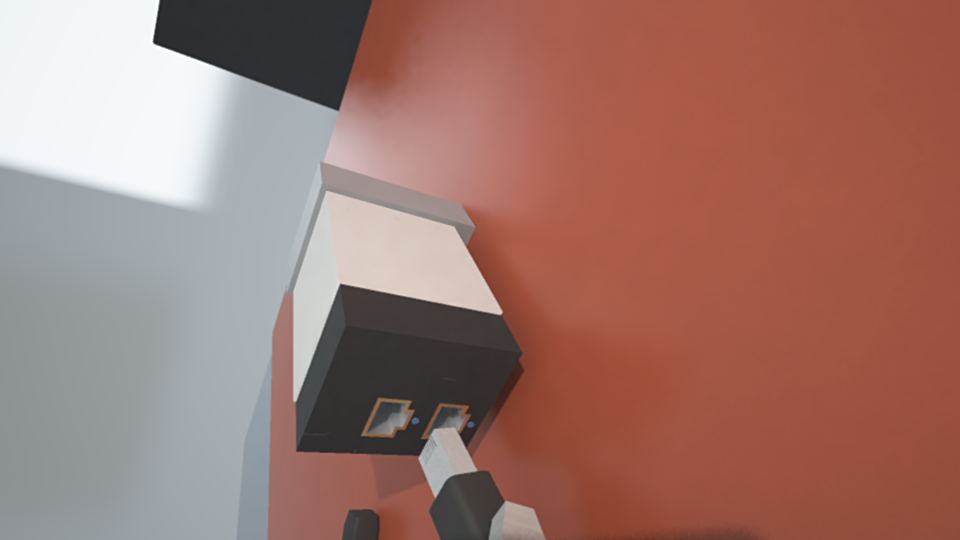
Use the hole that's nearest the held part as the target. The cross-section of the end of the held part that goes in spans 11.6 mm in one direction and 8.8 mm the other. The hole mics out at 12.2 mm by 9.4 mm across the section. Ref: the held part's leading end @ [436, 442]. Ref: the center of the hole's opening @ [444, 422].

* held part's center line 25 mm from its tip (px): [475, 527]
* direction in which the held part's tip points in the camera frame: [-0.44, -0.55, 0.71]
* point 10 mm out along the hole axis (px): [453, 450]
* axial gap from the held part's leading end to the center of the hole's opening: 7.3 mm
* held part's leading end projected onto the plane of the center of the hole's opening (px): [430, 421]
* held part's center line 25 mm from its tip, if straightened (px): [461, 529]
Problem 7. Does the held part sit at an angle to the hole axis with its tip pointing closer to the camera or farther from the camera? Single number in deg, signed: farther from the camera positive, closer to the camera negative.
-5
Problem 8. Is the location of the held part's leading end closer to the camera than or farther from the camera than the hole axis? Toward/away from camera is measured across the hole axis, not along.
closer
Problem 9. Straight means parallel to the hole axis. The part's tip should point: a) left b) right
b
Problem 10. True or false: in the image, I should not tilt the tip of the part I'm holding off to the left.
True
